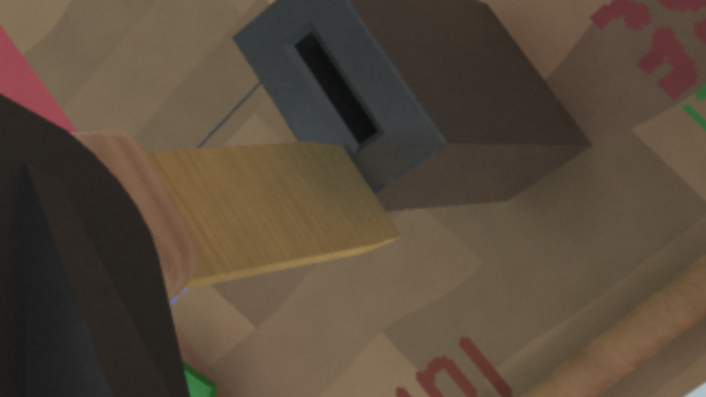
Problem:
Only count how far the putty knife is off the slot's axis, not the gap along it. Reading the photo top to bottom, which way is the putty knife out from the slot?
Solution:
Toward the bottom
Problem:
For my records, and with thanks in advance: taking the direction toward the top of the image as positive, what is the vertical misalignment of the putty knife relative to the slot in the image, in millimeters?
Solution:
-12.8 mm
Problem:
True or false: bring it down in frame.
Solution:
False
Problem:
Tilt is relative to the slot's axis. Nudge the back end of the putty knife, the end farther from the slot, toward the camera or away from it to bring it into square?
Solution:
Toward the camera
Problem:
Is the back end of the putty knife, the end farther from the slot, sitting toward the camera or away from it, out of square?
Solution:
Away from it
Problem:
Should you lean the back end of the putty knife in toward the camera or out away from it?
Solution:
toward
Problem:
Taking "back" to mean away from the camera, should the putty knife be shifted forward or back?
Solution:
back
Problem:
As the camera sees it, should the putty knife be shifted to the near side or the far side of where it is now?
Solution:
the far side
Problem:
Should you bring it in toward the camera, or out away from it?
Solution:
Out away from it
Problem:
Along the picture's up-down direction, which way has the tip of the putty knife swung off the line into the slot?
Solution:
Upward
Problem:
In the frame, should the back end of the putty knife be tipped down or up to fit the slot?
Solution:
up
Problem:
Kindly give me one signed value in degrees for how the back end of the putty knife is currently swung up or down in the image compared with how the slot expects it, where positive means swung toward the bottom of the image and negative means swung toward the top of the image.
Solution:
+2°
